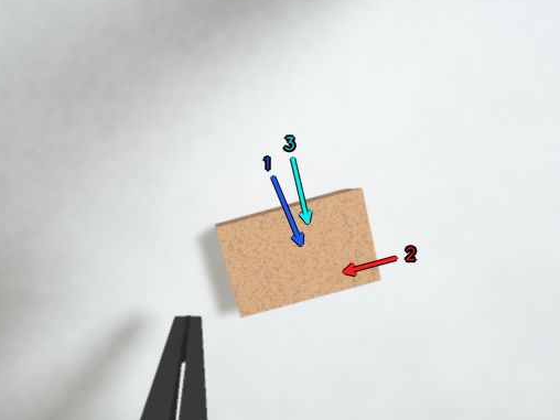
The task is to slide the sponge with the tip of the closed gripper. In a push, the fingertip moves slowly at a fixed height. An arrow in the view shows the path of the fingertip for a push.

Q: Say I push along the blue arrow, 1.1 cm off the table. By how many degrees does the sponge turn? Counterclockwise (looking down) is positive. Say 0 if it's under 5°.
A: -18
